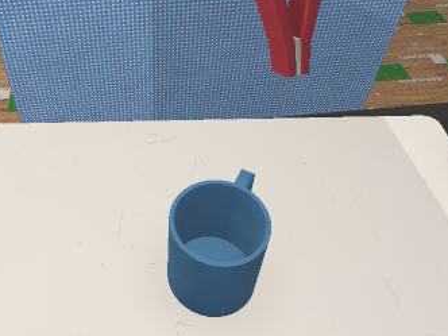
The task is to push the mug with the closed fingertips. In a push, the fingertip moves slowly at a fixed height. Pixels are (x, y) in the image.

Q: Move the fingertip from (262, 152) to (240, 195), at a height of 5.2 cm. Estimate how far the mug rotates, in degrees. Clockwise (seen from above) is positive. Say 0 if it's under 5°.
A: 0
